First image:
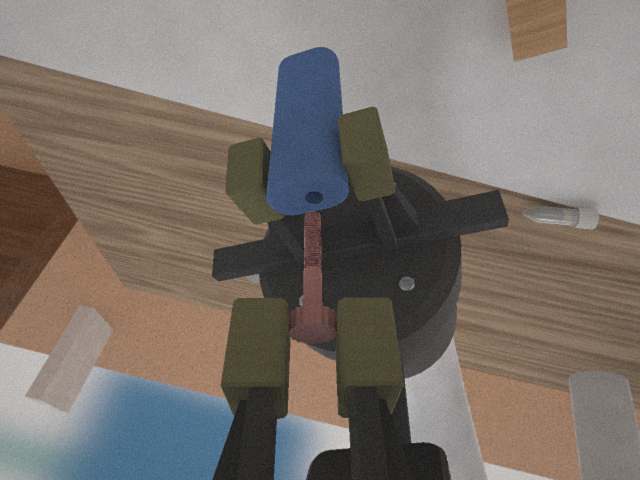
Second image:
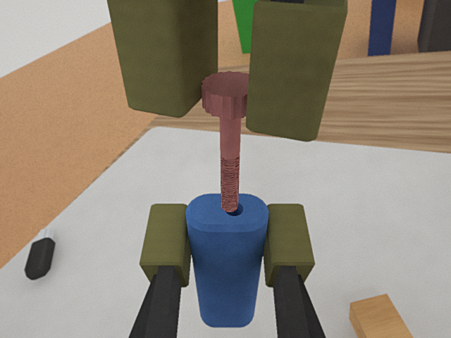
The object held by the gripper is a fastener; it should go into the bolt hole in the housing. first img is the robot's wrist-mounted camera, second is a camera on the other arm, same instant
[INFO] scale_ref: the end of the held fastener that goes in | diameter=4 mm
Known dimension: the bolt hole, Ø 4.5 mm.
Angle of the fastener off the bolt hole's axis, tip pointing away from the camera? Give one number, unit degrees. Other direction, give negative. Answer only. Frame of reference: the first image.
0.0
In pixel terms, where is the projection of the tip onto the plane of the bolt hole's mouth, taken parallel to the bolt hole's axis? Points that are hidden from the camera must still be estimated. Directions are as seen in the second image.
(229, 216)
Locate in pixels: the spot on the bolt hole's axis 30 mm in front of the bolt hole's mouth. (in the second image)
(236, 97)
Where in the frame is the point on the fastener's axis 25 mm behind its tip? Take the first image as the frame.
(312, 310)
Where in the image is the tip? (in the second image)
(229, 205)
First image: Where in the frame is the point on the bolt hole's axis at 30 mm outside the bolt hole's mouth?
(314, 310)
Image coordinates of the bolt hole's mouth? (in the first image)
(314, 197)
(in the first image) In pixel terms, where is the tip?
(312, 216)
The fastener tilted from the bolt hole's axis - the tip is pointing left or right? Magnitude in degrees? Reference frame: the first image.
0.0 degrees
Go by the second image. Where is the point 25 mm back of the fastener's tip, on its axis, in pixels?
(230, 109)
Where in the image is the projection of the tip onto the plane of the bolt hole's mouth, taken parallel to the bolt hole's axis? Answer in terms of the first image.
(312, 204)
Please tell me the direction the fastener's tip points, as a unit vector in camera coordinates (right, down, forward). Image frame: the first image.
[-0.02, -0.78, 0.62]
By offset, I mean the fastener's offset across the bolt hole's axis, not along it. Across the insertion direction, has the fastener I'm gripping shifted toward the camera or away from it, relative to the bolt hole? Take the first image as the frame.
It has shifted away from the camera.
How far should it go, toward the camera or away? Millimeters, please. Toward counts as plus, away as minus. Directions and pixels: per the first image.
+2.5 mm
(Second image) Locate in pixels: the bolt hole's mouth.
(234, 208)
